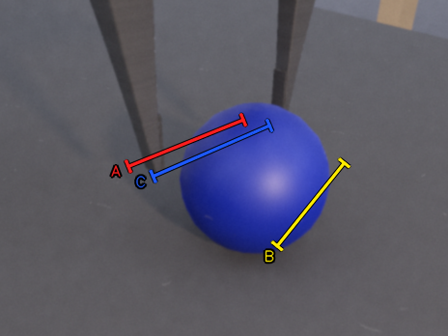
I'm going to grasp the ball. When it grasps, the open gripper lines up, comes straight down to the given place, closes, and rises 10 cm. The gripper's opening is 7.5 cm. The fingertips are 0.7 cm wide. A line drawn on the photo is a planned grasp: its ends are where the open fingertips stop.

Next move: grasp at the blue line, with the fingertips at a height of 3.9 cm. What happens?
It slips out as the fingers close.
